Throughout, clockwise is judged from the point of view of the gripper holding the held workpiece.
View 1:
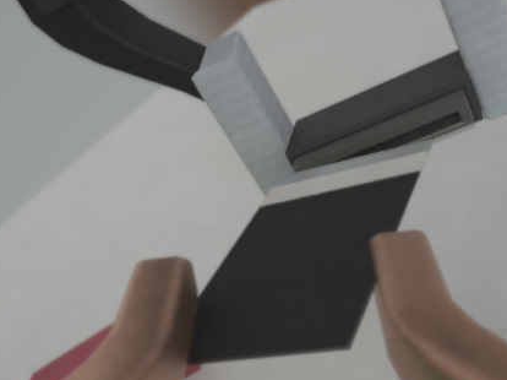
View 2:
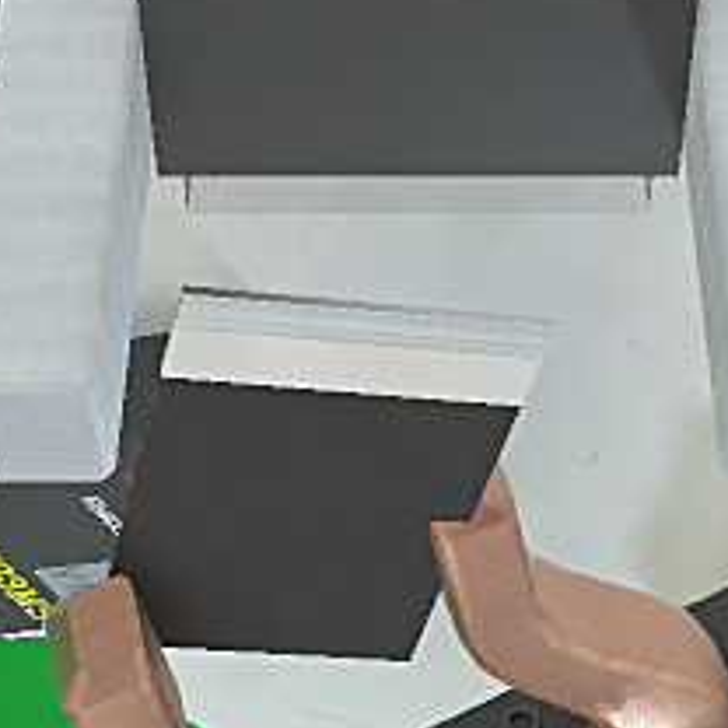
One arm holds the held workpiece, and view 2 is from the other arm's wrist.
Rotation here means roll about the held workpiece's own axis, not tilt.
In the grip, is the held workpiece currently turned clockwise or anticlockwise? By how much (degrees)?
18 deg anticlockwise
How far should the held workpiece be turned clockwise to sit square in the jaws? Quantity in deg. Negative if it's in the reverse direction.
18
